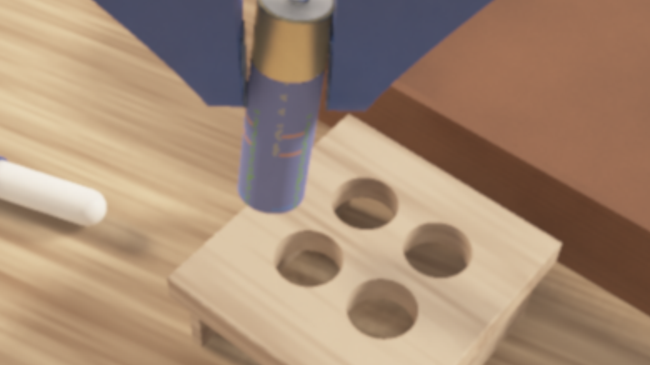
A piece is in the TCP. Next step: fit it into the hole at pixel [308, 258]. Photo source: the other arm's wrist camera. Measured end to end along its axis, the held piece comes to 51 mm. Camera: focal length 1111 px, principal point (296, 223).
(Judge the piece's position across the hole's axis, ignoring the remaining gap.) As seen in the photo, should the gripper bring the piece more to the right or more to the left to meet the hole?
It should bring it more to the right.

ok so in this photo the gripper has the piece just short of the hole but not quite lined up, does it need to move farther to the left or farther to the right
farther to the right

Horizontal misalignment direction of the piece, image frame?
left

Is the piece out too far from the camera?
Yes

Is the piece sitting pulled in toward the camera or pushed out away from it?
Pushed out away from the camera, 7.6 mm.

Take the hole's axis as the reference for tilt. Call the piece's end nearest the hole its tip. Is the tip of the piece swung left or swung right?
It's swung left.

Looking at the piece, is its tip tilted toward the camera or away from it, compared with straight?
toward

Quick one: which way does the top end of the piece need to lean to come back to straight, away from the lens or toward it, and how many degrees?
Toward the lens, 5°

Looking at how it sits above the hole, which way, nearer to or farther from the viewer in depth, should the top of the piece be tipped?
Toward the viewer
